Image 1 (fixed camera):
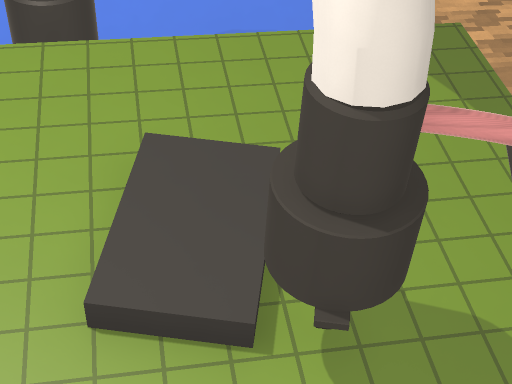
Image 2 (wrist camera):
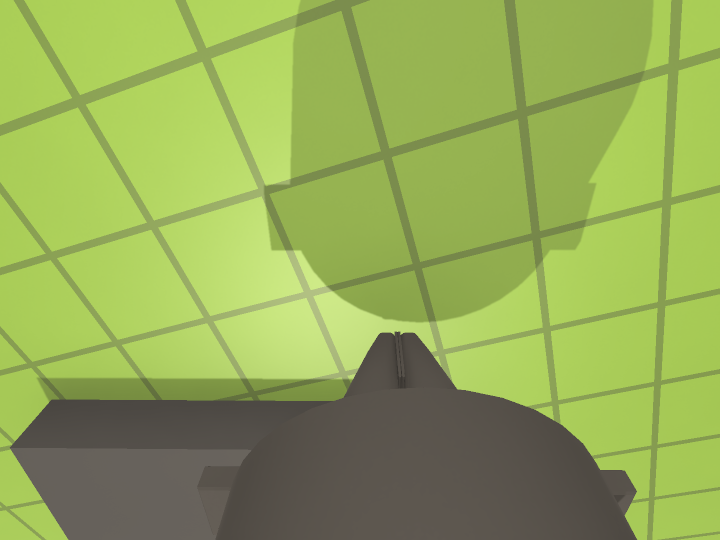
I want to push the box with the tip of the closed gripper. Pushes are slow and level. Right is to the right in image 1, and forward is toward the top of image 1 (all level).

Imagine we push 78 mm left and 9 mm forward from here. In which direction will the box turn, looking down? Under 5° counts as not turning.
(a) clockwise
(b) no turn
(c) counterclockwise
a
